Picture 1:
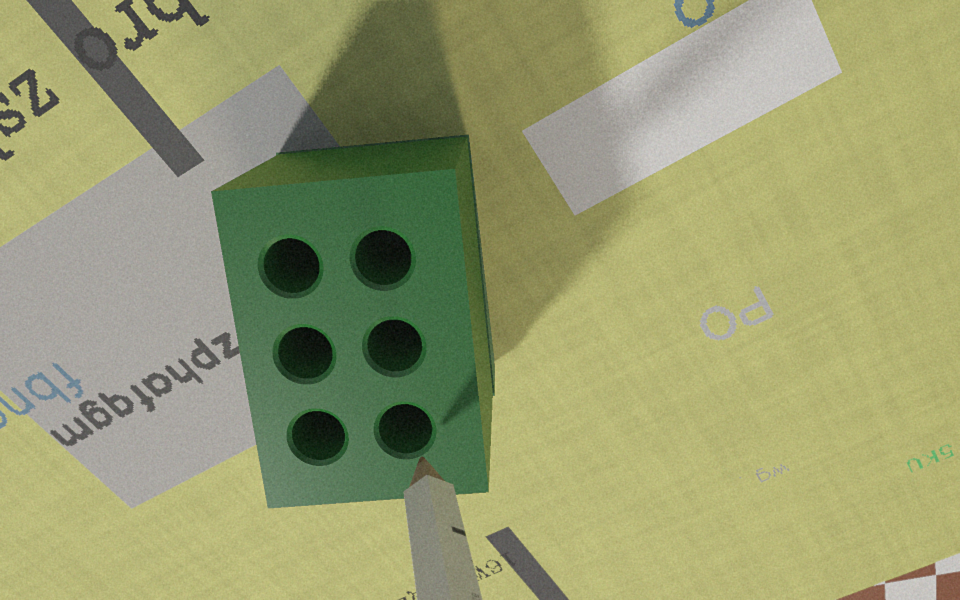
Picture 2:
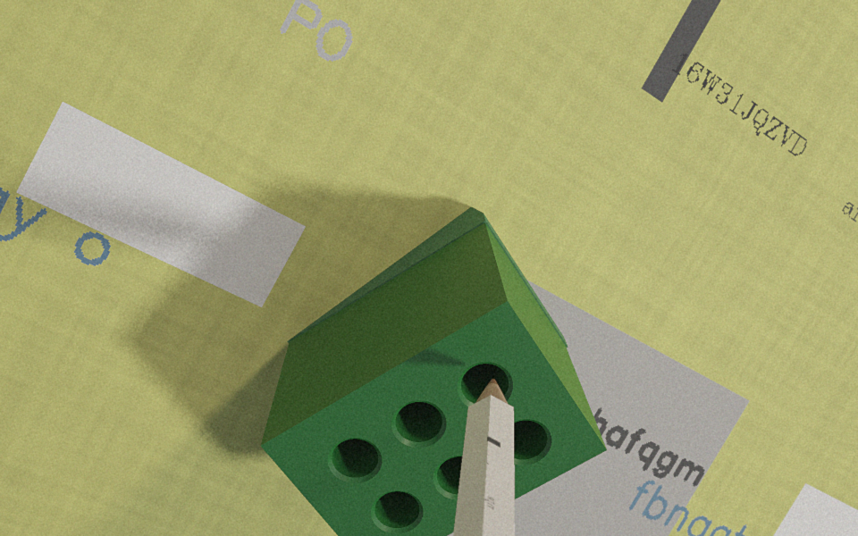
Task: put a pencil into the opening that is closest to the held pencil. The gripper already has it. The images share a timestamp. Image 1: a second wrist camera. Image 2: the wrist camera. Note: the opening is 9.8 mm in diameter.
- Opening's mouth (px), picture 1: (405, 430)
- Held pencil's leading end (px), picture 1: (421, 459)
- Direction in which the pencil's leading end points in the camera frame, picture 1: [-0.13, -0.22, 0.97]
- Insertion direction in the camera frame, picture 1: [0.03, -0.28, 0.96]
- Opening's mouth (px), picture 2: (485, 386)
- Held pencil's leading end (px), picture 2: (493, 381)
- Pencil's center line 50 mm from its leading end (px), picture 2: (485, 523)
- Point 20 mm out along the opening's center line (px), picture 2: (495, 442)
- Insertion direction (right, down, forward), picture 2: [-0.03, -0.37, 0.93]
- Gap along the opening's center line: 5.5 mm
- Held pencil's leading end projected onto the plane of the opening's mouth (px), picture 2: (490, 367)
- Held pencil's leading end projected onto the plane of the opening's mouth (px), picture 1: (424, 445)
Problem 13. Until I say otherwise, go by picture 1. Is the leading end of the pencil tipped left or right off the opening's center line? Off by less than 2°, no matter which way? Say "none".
Left
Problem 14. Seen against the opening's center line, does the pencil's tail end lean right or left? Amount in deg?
Right, 8°
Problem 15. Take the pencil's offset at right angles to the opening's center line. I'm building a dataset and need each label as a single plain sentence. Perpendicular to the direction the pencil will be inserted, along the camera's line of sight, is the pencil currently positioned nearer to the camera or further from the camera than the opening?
It is positioned further from the camera.
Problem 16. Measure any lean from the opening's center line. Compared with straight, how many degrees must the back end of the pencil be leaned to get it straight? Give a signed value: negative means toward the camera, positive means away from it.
+5°
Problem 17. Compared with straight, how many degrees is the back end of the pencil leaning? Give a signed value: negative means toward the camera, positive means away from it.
-5°
